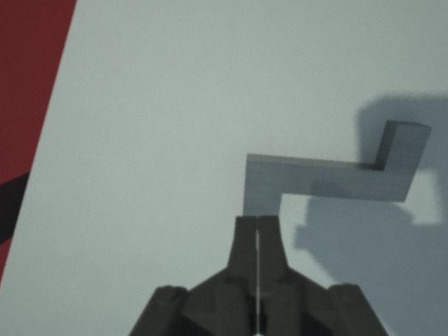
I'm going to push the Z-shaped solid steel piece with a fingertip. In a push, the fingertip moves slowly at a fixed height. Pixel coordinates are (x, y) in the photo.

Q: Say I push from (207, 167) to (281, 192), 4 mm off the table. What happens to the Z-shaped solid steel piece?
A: It slides, and turns counterclockwise by about 15° (seen from above).
